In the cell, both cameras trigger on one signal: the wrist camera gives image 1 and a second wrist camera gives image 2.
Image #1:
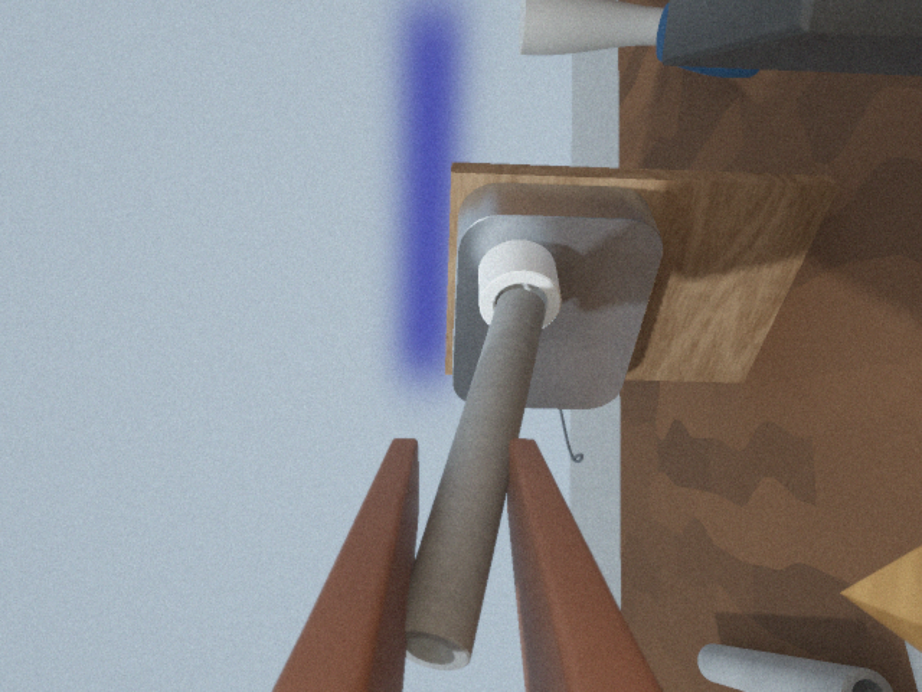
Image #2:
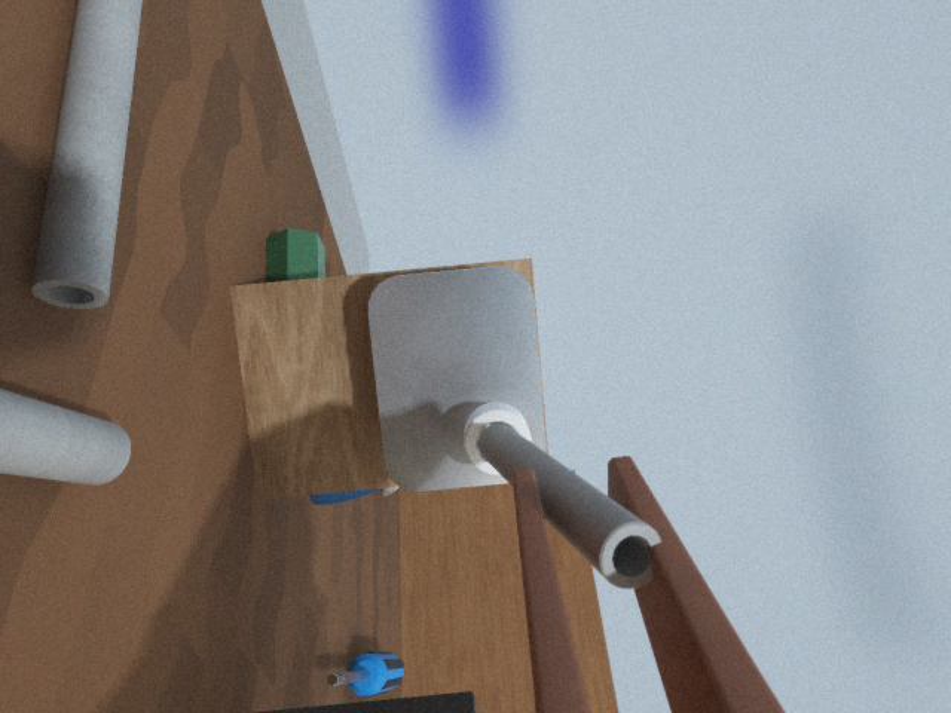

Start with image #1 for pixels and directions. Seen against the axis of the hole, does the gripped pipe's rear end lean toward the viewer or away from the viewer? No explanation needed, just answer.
toward

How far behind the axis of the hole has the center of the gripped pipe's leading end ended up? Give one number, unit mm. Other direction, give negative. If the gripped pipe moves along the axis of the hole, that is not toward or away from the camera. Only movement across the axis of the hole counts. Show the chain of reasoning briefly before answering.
Image #1: tip at (521, 309), hole at (520, 305)
Image #2: tip at (497, 443), hole at (497, 442)
Let g be the gap along the axis, d the offset away from image #1's camera, and s the offset to the right in image #1
s ≈ 0.1 mm
In image #1 it looks 1.0 mm out along the axis: 0.63 g + 0.77 d = 1.0
In image #2 it looks 0.3 mm out along the axis: 0.23 g - 0.97 d + 0.06 s = 0.3
Solving: g = 1.5 mm, d = 0.1 mm
=> 0.1

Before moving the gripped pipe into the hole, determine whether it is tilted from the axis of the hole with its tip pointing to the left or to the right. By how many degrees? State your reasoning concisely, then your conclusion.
Tip at (521, 309)
50 mm back along its center line: (476, 475)
If it were straight, that would be at (540, 488)
The difference has a component of 61.3 px to the left
At about 5.65 px/mm, that's 61.3 / 5.65 = 10.8 mm
Its rear end leans asin(10.8 / 50) = 12° that way, so its tip points to the right
=> right, 12°
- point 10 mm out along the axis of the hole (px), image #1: (523, 333)
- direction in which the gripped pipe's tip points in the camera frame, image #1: [0.23, -0.63, 0.74]
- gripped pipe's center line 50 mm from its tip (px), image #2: (562, 497)
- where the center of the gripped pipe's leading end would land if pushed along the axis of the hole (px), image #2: (497, 442)
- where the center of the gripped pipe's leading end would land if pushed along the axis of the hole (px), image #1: (520, 305)
